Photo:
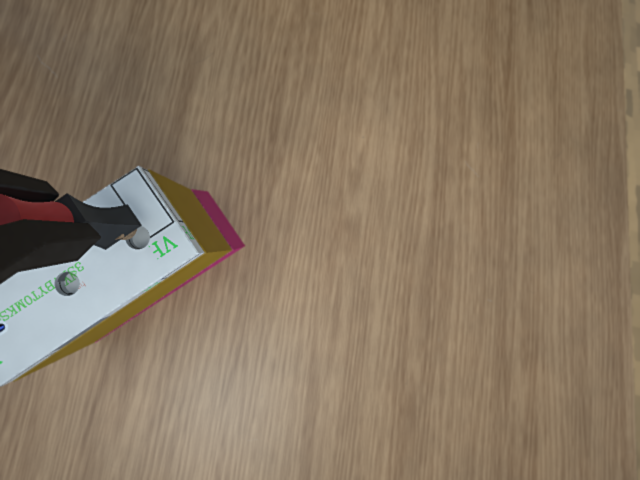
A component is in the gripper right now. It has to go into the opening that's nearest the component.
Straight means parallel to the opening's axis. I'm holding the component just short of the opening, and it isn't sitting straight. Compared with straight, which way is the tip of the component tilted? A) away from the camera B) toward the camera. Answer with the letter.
B

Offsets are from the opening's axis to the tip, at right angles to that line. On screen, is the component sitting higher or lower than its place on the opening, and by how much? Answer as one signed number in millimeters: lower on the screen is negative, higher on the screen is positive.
+4 mm

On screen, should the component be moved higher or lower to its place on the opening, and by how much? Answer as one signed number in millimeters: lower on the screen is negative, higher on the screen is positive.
-4 mm

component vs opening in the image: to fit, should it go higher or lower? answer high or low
low

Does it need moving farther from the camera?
No.

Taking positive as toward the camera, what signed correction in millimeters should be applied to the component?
+3 mm

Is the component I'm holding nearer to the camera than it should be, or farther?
It's farther than it should be.
